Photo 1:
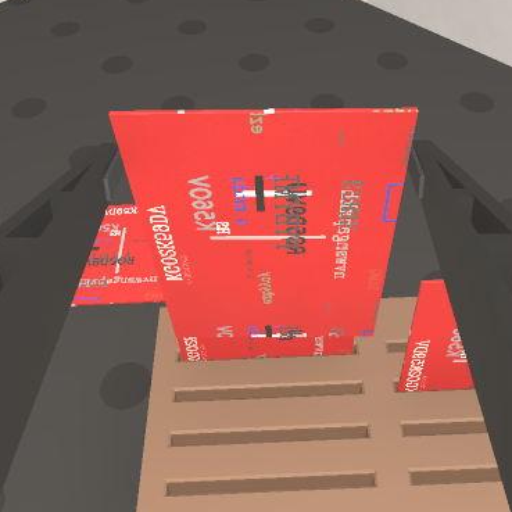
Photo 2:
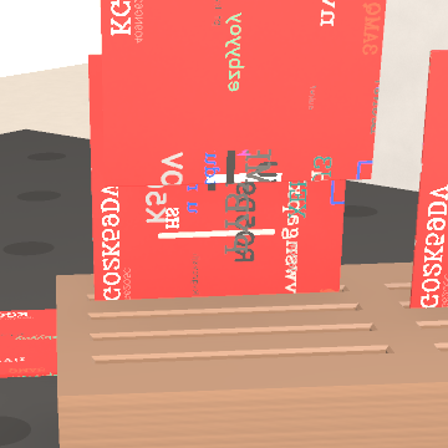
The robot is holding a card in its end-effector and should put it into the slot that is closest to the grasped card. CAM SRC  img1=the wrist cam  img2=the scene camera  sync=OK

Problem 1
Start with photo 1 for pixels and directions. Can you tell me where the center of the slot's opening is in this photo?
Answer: [268, 390]

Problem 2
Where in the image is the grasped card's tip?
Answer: [274, 335]

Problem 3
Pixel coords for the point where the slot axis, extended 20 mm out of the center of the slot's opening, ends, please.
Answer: [266, 355]

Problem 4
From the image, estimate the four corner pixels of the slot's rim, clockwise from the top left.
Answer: [174, 389], [361, 381], [362, 391], [173, 400]

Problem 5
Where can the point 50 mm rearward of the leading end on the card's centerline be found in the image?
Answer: [268, 230]

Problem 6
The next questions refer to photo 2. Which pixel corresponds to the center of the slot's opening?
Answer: [224, 311]

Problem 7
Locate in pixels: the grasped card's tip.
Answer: [237, 182]

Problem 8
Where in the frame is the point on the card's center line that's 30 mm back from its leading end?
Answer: [241, 31]

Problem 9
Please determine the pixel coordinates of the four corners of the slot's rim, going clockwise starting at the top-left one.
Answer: [90, 314], [355, 304], [359, 309], [91, 318]

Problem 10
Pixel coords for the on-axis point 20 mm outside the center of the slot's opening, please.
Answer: [225, 218]

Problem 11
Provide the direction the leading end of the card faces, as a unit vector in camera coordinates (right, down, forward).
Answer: [0.04, 0.87, 0.50]

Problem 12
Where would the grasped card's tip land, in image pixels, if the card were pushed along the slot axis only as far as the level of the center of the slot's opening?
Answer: [234, 308]

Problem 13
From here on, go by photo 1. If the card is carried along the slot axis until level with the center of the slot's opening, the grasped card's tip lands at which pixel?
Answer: [276, 384]

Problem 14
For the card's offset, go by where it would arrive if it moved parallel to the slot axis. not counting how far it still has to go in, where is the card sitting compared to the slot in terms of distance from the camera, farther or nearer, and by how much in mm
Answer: farther, 2 mm

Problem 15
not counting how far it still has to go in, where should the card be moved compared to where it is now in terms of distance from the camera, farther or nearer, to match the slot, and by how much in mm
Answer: nearer, 2 mm

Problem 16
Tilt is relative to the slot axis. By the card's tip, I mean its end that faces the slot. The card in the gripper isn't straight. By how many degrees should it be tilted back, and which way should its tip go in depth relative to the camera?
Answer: 5.7°, tip toward the camera

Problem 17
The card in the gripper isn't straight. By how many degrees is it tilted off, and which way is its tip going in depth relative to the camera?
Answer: 5.7°, tip away from the camera

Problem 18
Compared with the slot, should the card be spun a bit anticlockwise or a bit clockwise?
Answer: anticlockwise

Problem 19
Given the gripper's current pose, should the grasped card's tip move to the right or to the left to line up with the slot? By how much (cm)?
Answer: left, 0.2 cm

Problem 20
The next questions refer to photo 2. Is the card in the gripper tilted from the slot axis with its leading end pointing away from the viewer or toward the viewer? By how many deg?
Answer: away, 5.7 deg

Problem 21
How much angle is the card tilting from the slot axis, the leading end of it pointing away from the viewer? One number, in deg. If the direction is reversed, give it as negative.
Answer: +5.7

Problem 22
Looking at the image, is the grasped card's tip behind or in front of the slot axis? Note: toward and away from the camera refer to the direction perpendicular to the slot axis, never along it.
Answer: behind

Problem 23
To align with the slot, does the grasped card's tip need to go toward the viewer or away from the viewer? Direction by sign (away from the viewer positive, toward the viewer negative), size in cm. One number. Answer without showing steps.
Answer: -0.2
